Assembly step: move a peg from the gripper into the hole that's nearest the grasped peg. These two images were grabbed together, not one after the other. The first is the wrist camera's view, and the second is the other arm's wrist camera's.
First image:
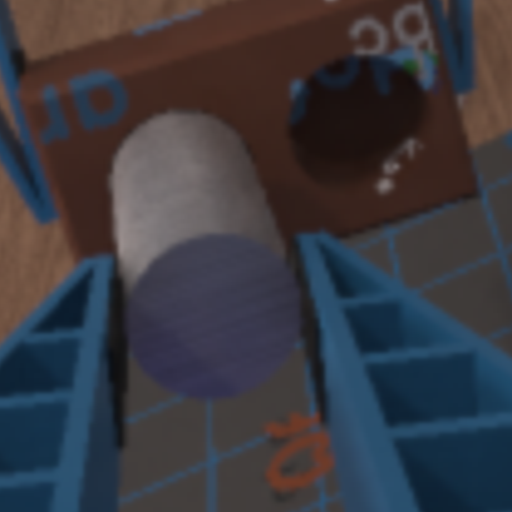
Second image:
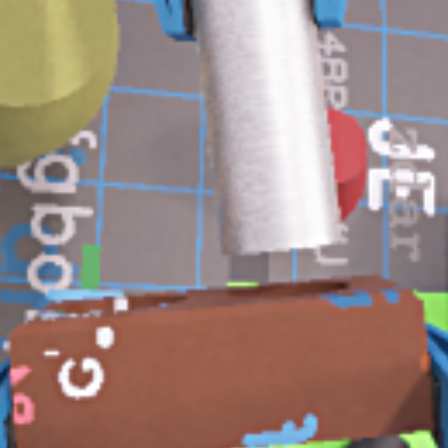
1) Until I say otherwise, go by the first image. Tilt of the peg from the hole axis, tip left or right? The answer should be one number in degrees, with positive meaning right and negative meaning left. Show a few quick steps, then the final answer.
Tip at (182, 179)
30 mm back along its center line: (203, 267)
If it were straight, that would be at (190, 261)
The difference has a component of 12.2 px right
At about 8.61 px/mm, that's 12.2 / 8.61 = 1.4 mm
Its rear end leans asin(1.4 / 30) = 3° that way, so its tip points left
=> -3
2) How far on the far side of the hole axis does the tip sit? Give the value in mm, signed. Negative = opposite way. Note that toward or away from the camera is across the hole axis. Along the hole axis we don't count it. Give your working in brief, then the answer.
The first image: tip at (182, 179), hole at (183, 180)
The second image: tip at (282, 248), hole at (286, 290)
Let g be the gap along the axis, d the offset away from the first image's camera, and s the offset to the right in the first image
s ≈ -0.1 mm
In the first image it looks -0.3 mm out along the axis: 0.32 g + 0.95 d = -0.3
In the second image it looks 6.6 mm out along the axis: 1.0 g + 0.09 d + 0.01 s = 6.6
Solving: g = 6.8 mm, d = -2.6 mm
=> -2.6
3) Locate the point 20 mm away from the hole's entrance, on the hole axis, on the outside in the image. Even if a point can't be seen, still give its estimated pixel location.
(188, 230)
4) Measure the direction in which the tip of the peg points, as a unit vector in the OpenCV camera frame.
[-0.17, -0.24, 0.96]
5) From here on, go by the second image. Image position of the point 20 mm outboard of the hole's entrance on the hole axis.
(277, 165)
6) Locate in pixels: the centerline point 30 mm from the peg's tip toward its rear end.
(259, 60)
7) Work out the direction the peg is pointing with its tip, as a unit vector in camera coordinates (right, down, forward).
[0.12, 0.99, -0.03]
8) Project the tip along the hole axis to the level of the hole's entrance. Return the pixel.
(285, 291)
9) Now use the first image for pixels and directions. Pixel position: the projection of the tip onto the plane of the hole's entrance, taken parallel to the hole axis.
(181, 163)
